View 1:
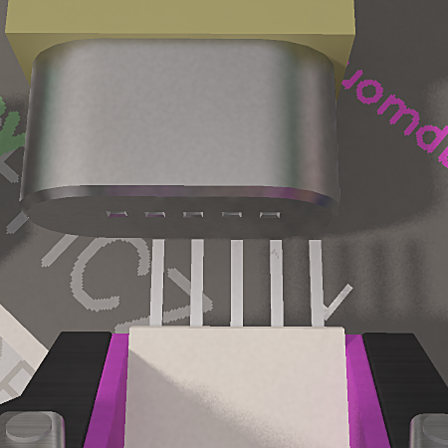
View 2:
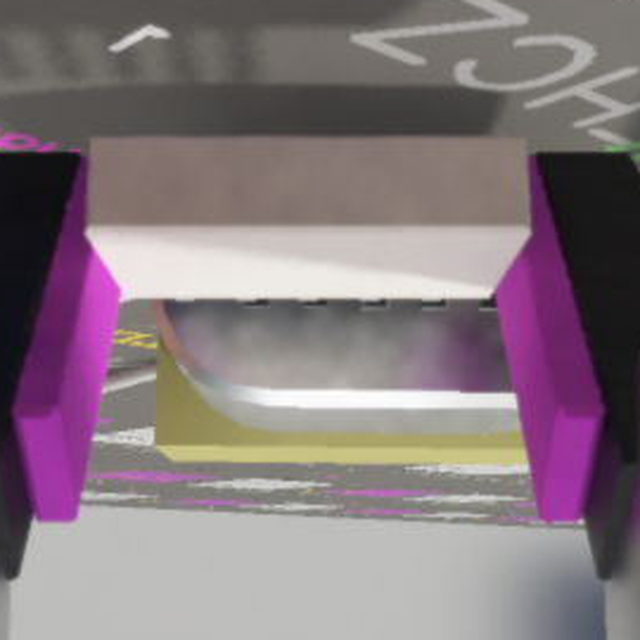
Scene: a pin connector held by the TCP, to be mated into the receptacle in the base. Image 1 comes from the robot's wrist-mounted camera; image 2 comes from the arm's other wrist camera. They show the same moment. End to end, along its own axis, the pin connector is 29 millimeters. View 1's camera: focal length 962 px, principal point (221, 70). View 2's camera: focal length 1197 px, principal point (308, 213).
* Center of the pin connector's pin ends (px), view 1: (236, 241)
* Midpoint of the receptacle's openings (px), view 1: (193, 214)
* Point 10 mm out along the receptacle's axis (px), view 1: (191, 290)
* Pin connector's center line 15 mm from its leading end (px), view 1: (236, 360)
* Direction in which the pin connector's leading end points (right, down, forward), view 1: [0.01, -0.91, 0.41]
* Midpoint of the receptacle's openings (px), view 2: (375, 294)
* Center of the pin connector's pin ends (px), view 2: (308, 292)
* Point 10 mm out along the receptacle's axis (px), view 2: (382, 266)
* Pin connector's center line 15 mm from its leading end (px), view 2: (308, 245)
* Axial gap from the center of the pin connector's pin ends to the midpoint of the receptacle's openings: 3.7 mm
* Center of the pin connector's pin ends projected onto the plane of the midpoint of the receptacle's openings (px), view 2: (308, 301)
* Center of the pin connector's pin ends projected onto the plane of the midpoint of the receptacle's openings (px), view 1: (236, 213)
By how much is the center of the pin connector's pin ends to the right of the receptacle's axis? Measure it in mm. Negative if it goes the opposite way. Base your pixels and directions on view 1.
5.8
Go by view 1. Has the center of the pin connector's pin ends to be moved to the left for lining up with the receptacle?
Yes
